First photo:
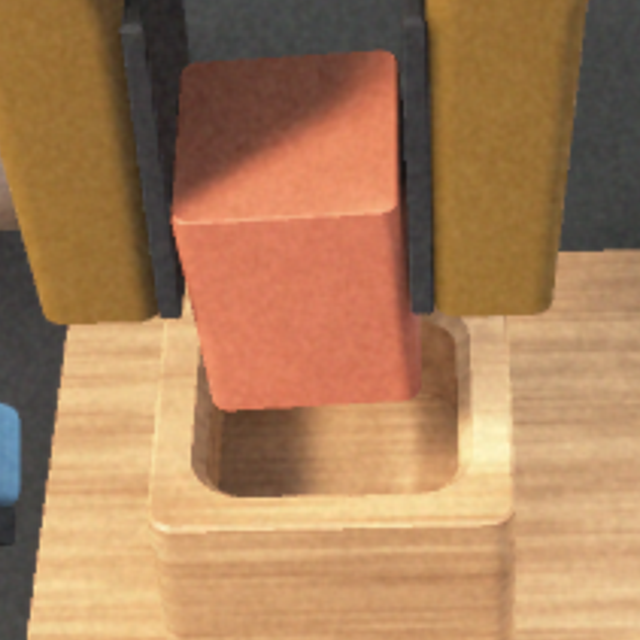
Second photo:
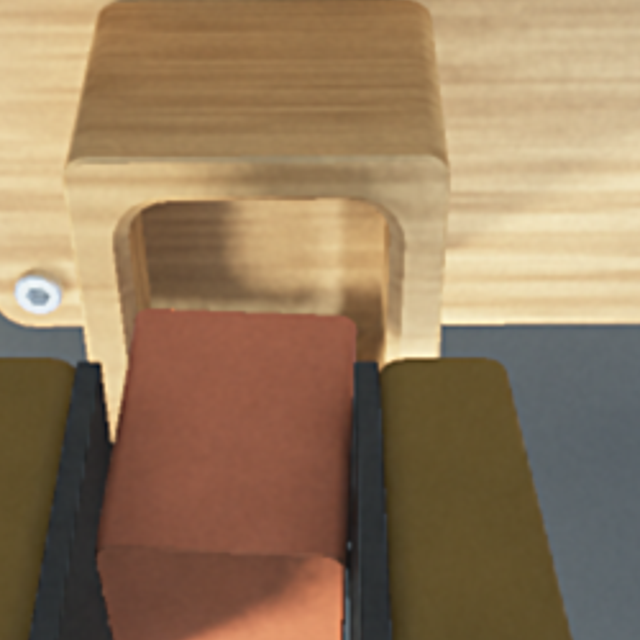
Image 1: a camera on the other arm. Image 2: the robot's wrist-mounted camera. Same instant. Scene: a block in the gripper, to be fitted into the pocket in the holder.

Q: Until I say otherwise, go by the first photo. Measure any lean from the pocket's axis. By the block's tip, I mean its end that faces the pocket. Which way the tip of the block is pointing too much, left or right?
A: It points too much to the right.

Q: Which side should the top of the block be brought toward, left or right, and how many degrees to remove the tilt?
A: Right, 4°

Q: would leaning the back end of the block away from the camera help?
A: yes

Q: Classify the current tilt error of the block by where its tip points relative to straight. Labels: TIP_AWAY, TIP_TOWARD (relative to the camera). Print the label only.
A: TIP_AWAY

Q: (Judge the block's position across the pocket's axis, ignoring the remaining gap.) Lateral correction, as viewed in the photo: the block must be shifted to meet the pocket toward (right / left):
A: Right
